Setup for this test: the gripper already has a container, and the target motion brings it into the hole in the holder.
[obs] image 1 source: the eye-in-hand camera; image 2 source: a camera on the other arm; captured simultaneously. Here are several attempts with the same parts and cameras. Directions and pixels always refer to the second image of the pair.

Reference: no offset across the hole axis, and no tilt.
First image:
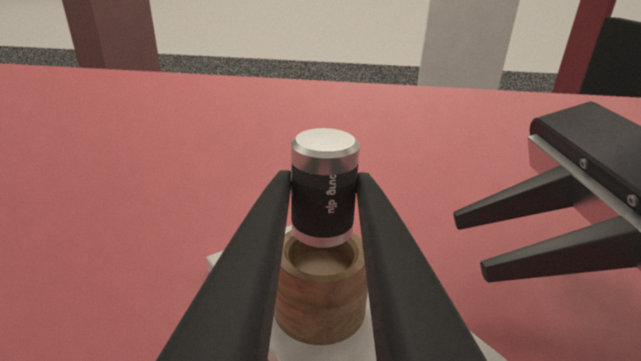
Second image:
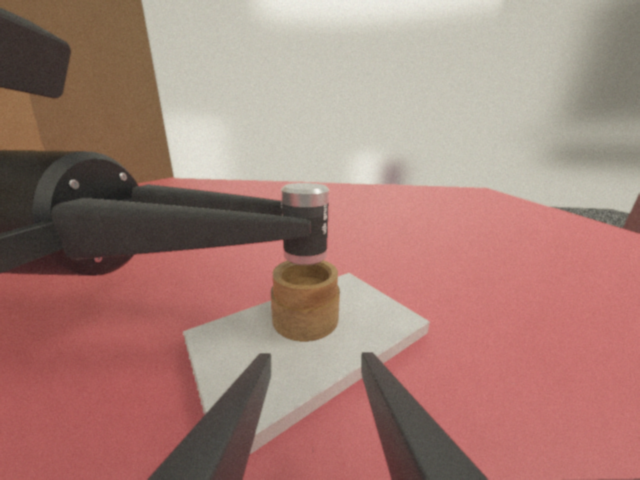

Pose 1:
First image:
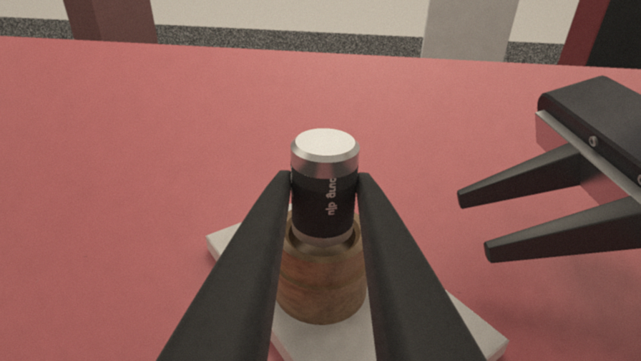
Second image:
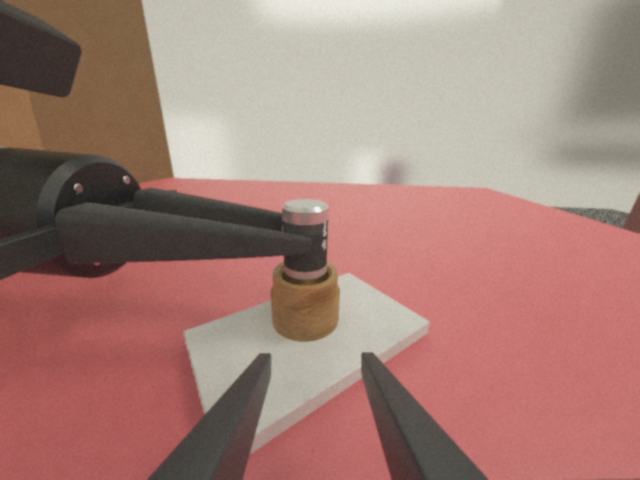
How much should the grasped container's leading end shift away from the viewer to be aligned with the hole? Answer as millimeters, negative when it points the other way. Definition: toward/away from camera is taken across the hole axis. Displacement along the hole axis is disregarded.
0

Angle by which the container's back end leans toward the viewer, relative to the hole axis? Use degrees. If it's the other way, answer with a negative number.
0

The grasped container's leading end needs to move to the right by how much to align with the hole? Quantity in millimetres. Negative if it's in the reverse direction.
0

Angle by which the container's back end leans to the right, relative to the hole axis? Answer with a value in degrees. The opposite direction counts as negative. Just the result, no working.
0

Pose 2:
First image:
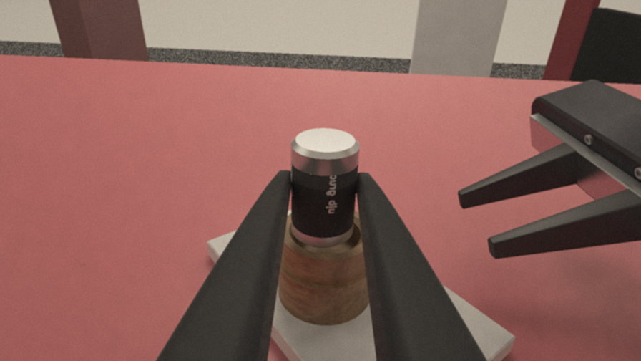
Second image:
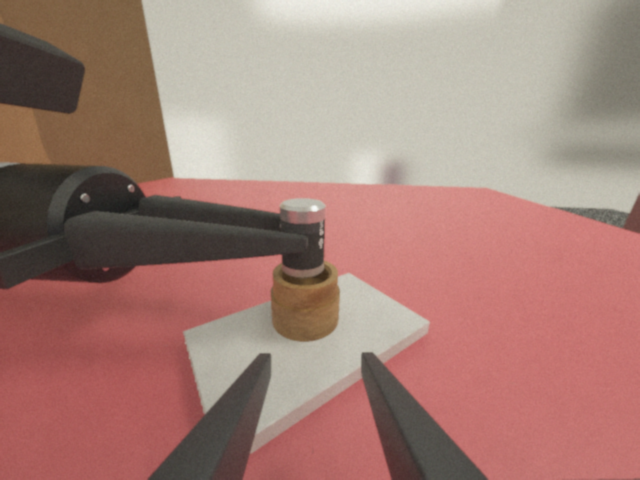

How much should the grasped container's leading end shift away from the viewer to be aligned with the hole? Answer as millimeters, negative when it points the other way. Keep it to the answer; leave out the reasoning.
-3

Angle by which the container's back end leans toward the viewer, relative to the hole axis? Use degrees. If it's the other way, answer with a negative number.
0

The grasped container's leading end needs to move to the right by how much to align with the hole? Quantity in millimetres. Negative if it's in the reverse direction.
2

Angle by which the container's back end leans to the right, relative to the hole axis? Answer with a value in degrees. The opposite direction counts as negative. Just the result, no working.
0

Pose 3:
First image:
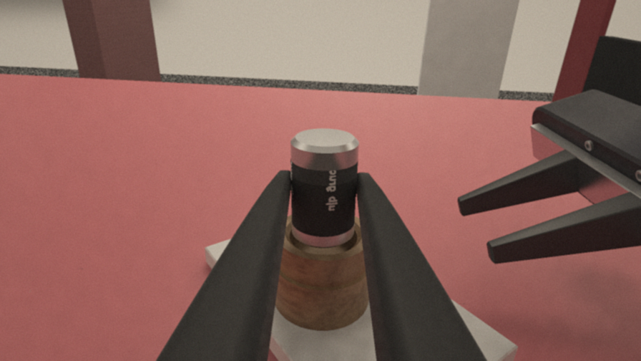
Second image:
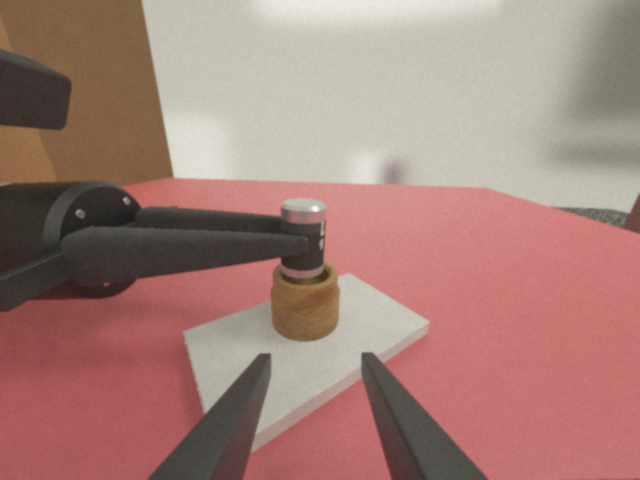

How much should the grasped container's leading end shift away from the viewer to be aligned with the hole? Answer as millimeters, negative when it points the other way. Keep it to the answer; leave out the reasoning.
-1

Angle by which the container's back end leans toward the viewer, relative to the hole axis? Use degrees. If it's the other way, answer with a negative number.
-1

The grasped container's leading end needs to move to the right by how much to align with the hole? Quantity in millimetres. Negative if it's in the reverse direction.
2

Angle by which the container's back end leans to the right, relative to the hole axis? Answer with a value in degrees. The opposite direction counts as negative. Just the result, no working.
2

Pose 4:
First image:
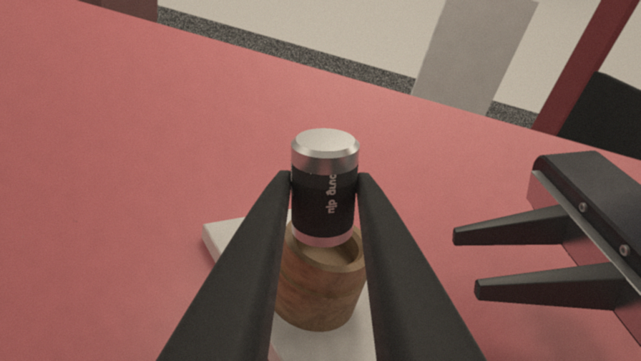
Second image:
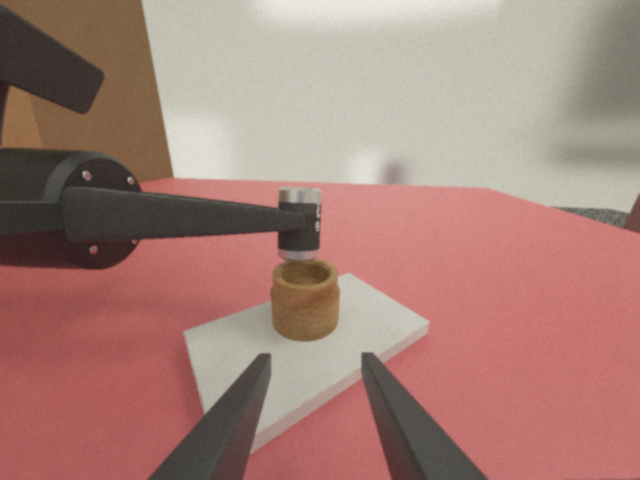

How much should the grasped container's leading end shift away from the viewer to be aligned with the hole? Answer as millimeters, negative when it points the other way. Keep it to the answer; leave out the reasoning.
-5

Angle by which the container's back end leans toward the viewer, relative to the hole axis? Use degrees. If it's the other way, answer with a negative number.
-12

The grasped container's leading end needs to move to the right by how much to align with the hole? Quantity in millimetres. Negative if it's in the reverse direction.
5

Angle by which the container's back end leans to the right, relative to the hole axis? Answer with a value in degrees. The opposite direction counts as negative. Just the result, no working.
2
